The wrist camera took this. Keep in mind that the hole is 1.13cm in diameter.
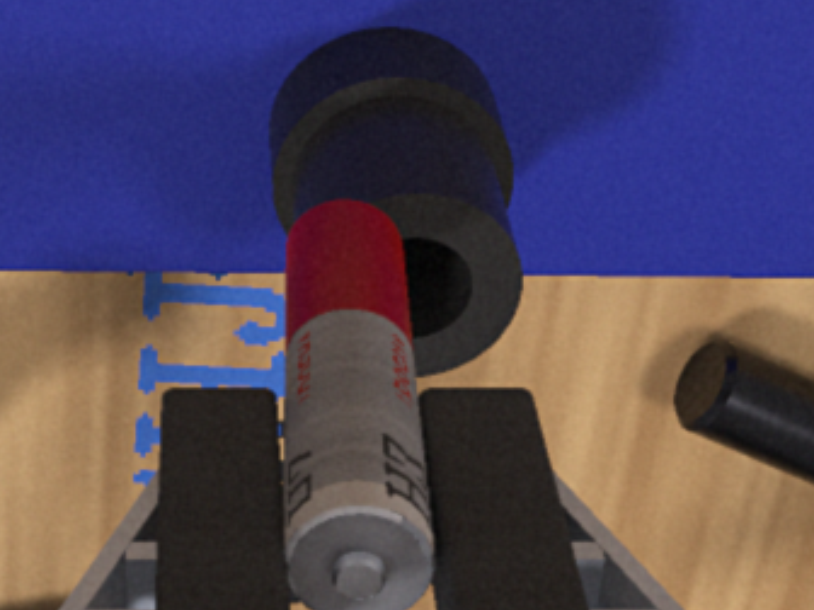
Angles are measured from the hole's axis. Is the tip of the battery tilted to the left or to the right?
The tip is tilted to the right.
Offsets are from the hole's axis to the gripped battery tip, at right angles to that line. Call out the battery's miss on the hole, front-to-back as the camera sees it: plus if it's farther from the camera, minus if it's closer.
-7 mm
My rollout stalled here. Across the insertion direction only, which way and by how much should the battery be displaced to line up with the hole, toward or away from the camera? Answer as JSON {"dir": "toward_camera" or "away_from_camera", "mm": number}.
{"dir": "away_from_camera", "mm": 7}
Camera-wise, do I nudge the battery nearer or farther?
farther
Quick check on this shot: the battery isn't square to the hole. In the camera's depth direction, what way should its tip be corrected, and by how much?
Toward the camera, 3°
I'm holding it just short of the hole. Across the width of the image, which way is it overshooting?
To the left.
